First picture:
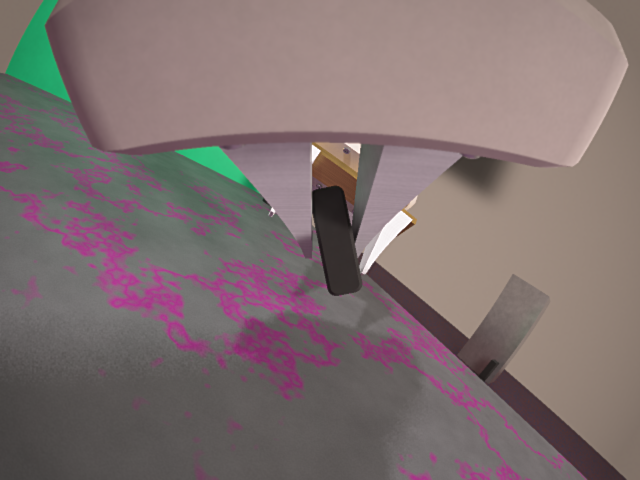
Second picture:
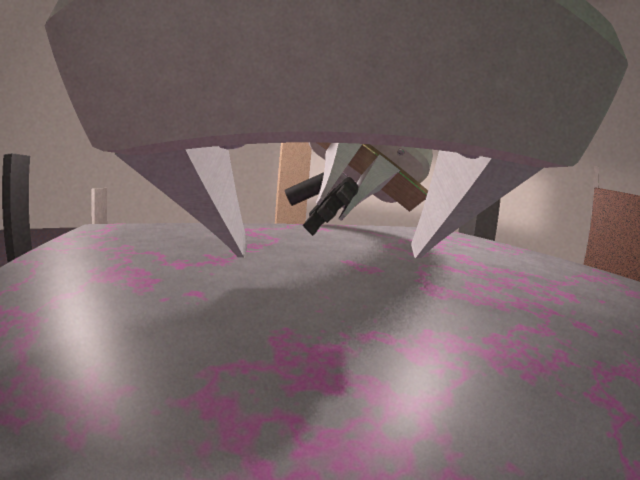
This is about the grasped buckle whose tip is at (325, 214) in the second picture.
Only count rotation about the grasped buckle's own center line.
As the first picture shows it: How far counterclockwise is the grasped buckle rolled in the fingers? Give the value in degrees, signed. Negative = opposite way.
11
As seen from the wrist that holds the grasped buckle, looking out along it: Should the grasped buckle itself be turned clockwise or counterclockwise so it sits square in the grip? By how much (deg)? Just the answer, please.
11° clockwise
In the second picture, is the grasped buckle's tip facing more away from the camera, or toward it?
Toward
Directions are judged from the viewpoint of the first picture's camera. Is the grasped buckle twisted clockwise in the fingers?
No
